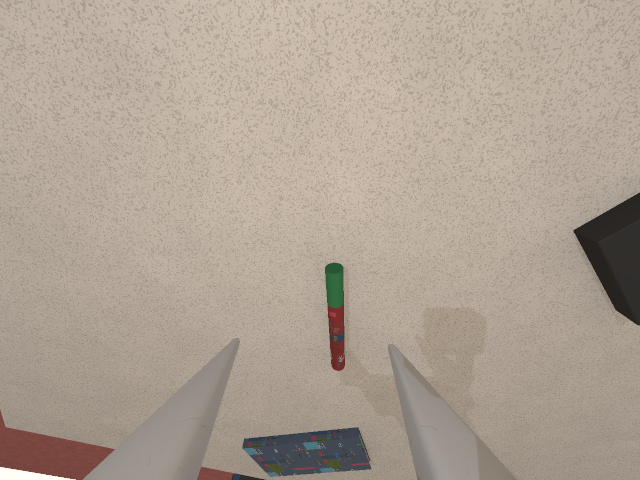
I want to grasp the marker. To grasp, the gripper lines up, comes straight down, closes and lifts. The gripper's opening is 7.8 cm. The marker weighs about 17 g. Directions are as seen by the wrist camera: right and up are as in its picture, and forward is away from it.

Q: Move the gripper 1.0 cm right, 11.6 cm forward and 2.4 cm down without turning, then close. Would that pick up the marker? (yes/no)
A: yes

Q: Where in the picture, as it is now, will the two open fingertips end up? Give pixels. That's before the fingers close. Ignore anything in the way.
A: [288, 314] and [364, 317]
